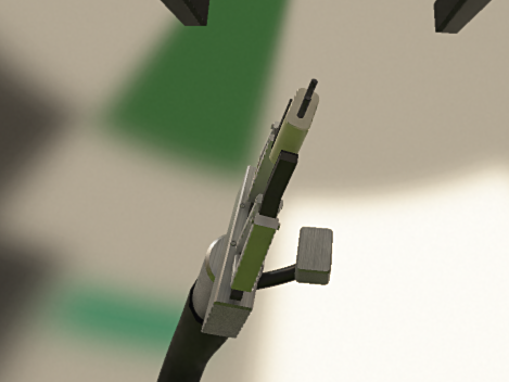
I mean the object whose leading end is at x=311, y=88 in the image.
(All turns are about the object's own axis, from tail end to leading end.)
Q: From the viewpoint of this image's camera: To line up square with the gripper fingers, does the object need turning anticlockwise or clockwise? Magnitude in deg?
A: Anticlockwise, 9 deg

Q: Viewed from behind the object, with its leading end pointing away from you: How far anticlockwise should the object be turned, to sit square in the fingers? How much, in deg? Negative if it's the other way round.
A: -9

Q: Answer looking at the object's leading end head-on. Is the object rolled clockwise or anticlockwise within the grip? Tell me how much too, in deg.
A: Clockwise, 9 deg
